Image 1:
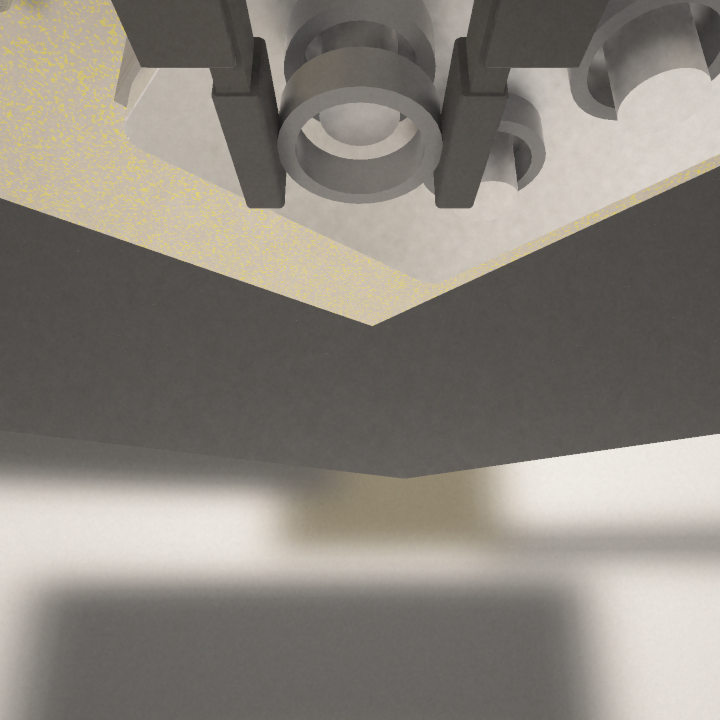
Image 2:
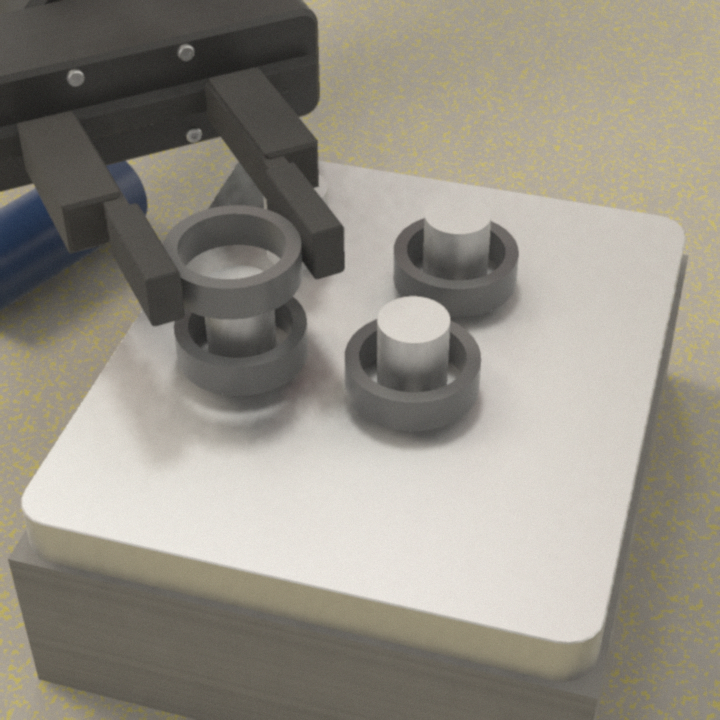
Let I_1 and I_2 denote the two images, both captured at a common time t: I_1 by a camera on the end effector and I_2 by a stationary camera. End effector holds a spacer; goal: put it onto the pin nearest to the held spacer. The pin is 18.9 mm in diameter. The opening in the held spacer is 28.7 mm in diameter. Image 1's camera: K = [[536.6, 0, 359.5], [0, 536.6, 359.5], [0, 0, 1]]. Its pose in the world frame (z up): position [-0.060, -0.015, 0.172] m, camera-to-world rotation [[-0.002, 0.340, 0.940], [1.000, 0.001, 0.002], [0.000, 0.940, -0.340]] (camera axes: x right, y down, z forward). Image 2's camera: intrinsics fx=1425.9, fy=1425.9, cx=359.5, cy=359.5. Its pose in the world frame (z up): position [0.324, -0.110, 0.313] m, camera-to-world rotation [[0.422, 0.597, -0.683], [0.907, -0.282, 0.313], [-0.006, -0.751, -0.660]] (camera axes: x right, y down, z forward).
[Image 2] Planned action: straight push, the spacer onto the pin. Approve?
Yes. It's lined up and straight, so push it straight on.
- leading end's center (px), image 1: (359, 116)
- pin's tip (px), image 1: (359, 117)
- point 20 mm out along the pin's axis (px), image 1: (359, 188)
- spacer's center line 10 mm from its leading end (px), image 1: (359, 151)
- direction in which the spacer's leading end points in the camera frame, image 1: [0.00, -0.94, 0.34]
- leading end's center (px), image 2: (234, 277)
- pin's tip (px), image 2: (237, 286)
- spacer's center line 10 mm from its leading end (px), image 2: (232, 247)
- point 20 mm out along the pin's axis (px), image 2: (232, 226)
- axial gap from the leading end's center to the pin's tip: 1.8 mm
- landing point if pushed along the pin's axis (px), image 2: (234, 282)
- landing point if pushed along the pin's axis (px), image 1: (359, 110)
